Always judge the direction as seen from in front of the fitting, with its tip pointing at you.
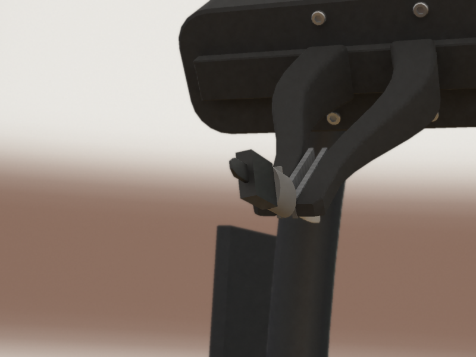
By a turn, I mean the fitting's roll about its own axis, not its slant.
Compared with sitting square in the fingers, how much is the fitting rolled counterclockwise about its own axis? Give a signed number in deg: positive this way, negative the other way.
+11

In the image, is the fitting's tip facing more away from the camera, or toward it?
Toward
